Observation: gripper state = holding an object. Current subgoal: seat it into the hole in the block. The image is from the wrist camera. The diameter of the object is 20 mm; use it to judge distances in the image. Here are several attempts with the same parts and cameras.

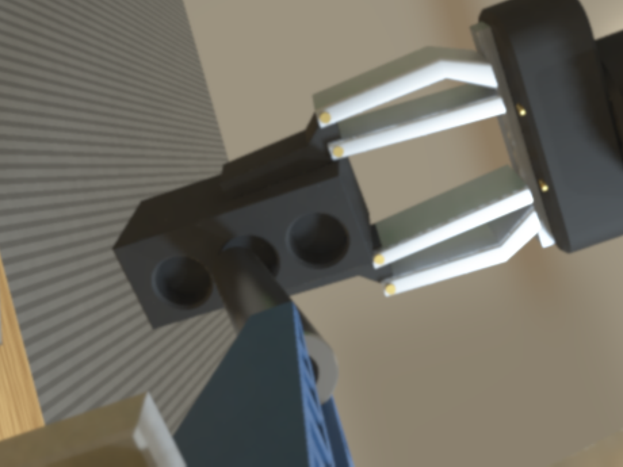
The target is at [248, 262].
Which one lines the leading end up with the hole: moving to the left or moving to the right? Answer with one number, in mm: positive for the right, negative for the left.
3.8

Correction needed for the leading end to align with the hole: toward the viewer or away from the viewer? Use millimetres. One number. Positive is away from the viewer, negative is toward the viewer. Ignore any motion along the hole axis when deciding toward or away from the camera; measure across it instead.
-2.9

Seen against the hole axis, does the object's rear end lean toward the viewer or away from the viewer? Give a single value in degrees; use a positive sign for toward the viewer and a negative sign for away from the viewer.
21

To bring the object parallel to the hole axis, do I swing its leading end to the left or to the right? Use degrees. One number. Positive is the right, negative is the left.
9

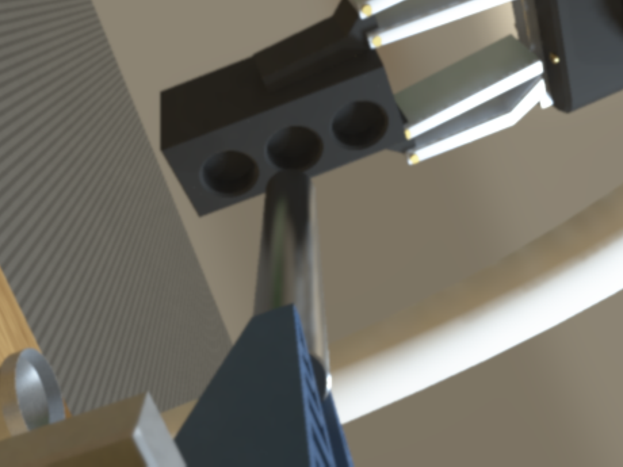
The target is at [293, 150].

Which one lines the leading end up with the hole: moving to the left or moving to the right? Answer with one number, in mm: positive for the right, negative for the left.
5.6

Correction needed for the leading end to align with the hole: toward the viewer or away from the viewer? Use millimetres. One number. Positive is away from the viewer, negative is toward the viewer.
-0.1

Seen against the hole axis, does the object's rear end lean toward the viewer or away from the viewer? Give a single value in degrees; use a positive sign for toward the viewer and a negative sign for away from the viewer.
19

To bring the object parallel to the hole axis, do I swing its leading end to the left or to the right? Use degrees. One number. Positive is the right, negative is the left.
-4

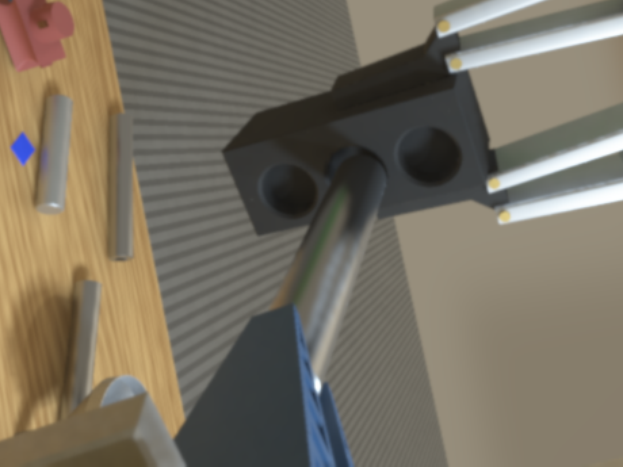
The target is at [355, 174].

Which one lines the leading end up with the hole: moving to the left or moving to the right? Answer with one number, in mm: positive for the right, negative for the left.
-2.8

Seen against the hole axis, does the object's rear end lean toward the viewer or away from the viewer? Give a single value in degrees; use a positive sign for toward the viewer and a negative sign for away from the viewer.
3

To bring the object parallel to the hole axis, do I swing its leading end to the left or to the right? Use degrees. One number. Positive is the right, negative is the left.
1

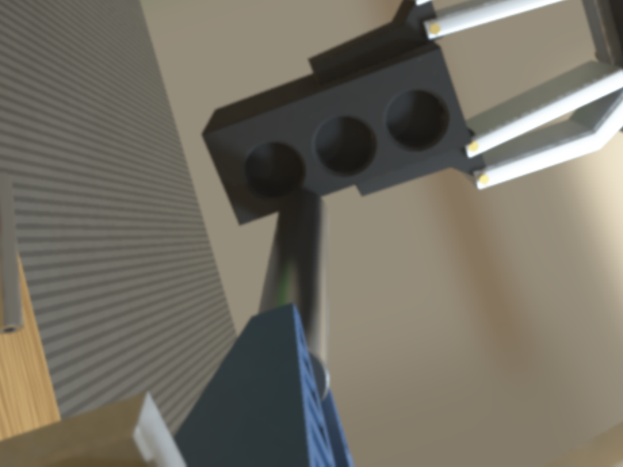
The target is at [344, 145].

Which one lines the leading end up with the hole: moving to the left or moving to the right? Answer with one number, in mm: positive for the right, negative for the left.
18.5

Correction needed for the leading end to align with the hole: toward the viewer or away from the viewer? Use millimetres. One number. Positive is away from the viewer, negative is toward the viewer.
-26.5

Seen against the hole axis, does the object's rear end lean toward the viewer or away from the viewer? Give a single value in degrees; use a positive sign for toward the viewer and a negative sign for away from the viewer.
2

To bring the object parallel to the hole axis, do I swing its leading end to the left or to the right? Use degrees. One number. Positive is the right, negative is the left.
-1
